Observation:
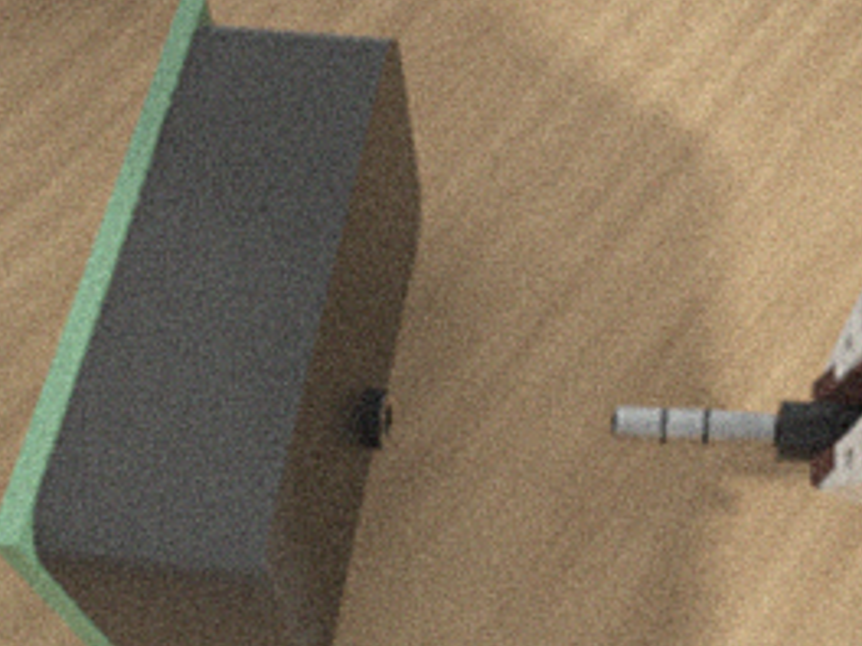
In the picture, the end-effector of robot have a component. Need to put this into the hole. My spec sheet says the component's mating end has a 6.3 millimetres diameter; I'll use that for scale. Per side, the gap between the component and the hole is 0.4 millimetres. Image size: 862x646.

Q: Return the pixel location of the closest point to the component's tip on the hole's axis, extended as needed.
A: (610, 443)
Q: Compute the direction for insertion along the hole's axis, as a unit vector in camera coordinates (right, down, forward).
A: [-0.99, -0.11, 0.07]
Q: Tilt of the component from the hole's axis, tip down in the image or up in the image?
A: Down
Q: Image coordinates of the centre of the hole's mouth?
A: (388, 420)
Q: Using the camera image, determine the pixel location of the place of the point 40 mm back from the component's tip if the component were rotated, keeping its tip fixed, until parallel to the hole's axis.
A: (832, 444)
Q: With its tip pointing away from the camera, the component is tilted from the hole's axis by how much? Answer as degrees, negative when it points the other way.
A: 2
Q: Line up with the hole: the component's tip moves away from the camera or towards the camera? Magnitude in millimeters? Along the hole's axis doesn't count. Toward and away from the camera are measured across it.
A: Unclear from this view: somewhere between 5.0 mm towards and 8.0 mm away. A closer look or another angle would help.
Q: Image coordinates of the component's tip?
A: (611, 422)
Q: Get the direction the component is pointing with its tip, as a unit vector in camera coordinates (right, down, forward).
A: [-0.99, -0.06, 0.11]
